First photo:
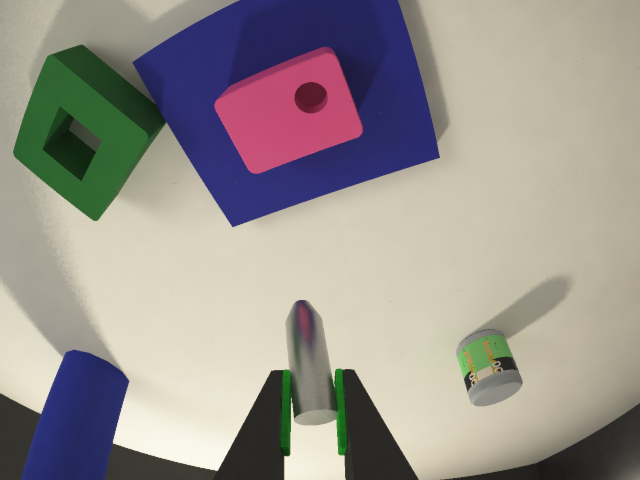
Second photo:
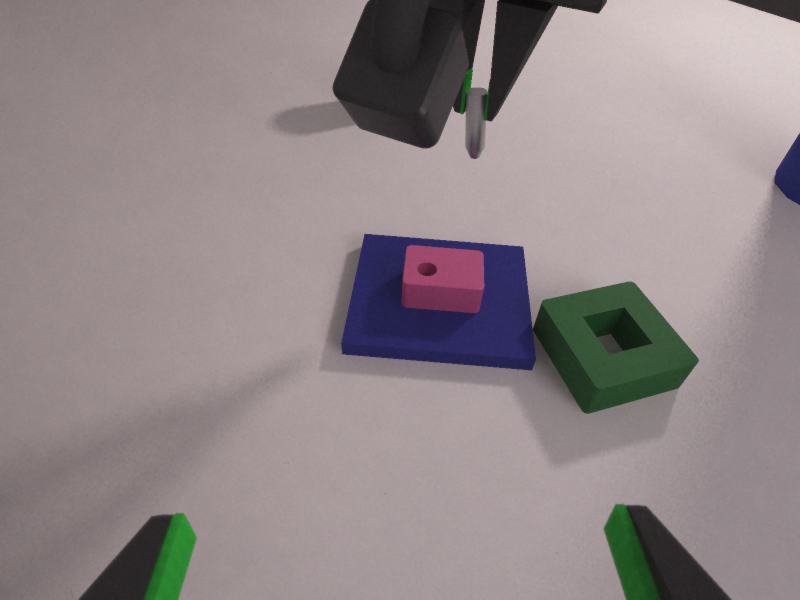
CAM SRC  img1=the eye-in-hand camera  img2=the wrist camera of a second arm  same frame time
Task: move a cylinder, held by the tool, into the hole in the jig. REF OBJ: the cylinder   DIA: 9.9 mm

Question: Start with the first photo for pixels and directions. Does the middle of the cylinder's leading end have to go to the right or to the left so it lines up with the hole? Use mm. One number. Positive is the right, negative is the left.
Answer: +2.0

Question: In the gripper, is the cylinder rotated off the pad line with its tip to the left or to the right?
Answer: Left

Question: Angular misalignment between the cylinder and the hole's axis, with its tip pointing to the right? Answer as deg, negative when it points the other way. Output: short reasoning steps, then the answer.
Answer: Tip at (301, 305)
30 mm back along its center line: (315, 406)
If it were straight, that would be at (300, 407)
The difference has a component of 14.3 px to the right
At about 4.53 px/mm, that's 14.3 / 4.53 = 3.2 mm
Its tail end leans asin(3.2 / 30) = 6° that way, so its tip points to the left
So: -6

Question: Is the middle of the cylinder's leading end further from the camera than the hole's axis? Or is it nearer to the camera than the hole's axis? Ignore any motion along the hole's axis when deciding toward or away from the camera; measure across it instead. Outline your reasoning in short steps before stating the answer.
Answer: The first photo: tip at (301, 305), hole at (311, 97)
The second photo: tip at (474, 156), hole at (427, 269)
Let g be the gap along the axis, d the offset away from the first photo's camera, and s the offset to the right in the first photo
s ≈ -2.0 mm
In the first photo it looks 53.8 mm out along the axis: 0.26 g + 0.97 d + 0.04 s = 53.8
In the second photo it looks 58.5 mm out along the axis: 0.73 g + 0.63 d + 0.26 s = 58.5
Solving: g = 42.8 mm, d = 44.1 mm
So: Further

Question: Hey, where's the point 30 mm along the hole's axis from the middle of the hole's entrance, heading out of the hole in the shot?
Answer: (311, 131)

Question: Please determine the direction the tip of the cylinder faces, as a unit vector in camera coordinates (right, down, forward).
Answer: [-0.13, -0.63, 0.77]

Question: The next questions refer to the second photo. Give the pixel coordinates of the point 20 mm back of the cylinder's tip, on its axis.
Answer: (475, 118)

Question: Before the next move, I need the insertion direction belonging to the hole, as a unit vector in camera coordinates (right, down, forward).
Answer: [-0.04, 0.68, 0.73]

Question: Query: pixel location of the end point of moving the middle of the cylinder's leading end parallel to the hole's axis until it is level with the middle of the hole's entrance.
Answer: (464, 222)

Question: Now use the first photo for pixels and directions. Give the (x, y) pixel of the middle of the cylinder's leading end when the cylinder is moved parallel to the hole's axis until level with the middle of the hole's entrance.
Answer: (303, 216)
